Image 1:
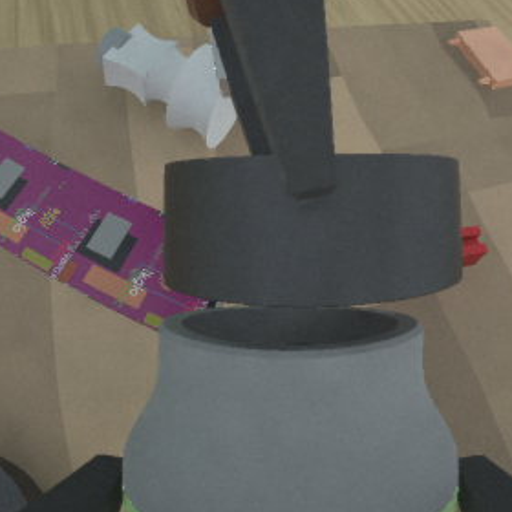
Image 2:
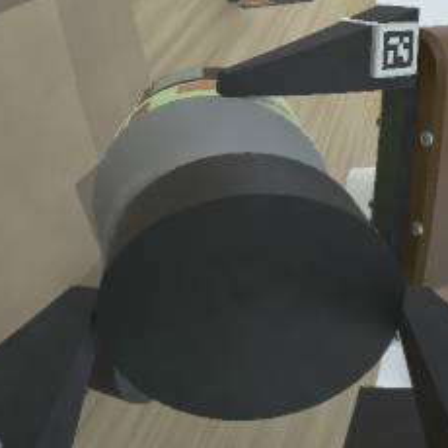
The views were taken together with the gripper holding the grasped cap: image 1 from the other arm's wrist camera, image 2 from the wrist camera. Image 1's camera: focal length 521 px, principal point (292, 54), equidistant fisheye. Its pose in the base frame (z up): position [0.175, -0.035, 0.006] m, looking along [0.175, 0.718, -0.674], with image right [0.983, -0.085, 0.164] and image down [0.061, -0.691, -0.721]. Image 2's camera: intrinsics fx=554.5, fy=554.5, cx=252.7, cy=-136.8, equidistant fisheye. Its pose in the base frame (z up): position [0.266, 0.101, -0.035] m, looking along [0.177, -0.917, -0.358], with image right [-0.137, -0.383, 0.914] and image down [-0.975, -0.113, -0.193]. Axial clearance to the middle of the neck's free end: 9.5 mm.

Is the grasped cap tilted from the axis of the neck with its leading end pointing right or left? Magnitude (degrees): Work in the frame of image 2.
Left, 2°
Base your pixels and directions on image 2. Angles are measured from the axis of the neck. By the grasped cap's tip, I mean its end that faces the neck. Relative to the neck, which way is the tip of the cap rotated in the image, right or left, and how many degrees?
Left, 2 degrees
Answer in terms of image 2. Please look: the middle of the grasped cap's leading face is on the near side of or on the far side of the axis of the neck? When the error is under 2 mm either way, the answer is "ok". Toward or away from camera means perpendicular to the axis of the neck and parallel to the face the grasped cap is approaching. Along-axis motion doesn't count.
Near side
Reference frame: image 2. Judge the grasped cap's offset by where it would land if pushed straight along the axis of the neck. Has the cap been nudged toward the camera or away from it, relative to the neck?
Toward it
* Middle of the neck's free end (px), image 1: (290, 322)
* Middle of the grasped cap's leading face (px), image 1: (312, 281)
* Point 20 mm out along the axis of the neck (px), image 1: (290, 228)
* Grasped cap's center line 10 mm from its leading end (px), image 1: (312, 231)
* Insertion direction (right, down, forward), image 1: [0.00, 0.94, -0.33]
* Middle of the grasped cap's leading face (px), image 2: (242, 267)
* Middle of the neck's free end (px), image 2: (215, 262)
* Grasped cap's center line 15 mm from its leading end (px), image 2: (249, 303)
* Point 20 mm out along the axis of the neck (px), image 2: (216, 307)
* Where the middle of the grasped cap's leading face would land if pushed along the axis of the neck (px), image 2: (239, 248)
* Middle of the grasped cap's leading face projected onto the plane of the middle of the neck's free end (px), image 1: (312, 327)
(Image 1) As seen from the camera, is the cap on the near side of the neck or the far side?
near
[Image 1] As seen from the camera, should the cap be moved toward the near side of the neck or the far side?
far
